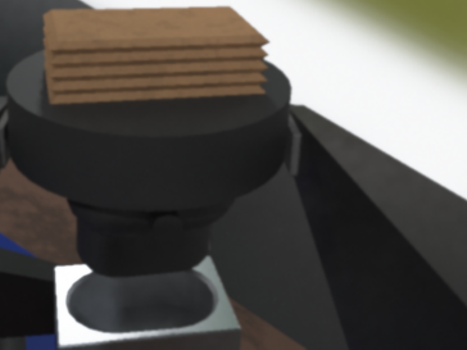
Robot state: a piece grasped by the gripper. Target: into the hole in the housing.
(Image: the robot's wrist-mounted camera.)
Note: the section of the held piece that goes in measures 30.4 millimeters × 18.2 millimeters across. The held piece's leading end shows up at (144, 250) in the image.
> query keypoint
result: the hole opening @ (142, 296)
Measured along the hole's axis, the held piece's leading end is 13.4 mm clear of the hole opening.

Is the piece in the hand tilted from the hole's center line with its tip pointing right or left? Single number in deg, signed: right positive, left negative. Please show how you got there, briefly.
Tip at (144, 250)
50 mm back along its center line: (151, 40)
If it were straight, that would be at (150, 37)
The difference has a component of 1.6 px right
At about 4.92 px/mm, that's 1.6 / 4.92 = 0.3 mm
Its tail end leans asin(0.3 / 50) = 0° that way
=> 0
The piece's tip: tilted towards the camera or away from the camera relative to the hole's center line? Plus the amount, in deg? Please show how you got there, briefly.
If it were straight, the piece would be seen about 56° from end-on
It's seen about 54° from end-on
Its tail end leans 56 - 54 = 2° towards the camera, so its tip points away from the camera
=> Away, 2°
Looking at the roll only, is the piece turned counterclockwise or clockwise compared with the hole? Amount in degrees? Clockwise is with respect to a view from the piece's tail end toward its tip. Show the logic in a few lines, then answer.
Across its tip, its midline runs from (81, 256) to (204, 244)
Matched to the hole, that would run from (80, 254) to (205, 245)
So it's rolled about 2° counterclockwise
=> Counterclockwise, 2°
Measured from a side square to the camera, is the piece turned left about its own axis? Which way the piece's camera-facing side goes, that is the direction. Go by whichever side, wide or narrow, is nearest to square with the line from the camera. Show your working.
Across its tip, its midline runs from (81, 256) to (204, 244)
Square to the camera, that would run from (81, 247) to (206, 252)
So it's rolled about 12° right
=> No
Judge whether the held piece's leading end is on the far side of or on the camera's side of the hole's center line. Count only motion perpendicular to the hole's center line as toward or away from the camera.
Camera's side
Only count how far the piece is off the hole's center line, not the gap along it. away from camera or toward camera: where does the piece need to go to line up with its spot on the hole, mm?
away from camera, 1.7 mm
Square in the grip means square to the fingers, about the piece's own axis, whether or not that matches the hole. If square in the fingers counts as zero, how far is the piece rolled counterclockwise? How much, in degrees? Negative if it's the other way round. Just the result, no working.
12
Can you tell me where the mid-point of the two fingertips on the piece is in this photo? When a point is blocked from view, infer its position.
(148, 117)
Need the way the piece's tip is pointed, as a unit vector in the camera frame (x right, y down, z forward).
[-0.03, 0.95, 0.32]
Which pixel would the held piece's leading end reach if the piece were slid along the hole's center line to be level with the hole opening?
(142, 300)
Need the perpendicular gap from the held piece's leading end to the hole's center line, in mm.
1.7 mm
